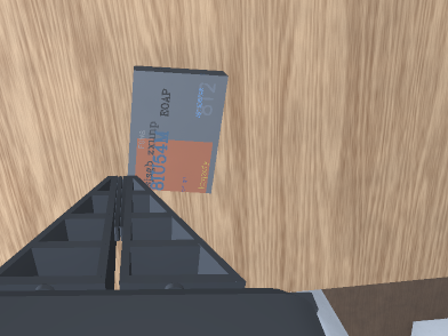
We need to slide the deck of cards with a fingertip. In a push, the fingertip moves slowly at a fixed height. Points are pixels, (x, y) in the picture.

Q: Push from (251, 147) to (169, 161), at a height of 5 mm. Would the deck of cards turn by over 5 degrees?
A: Yes.
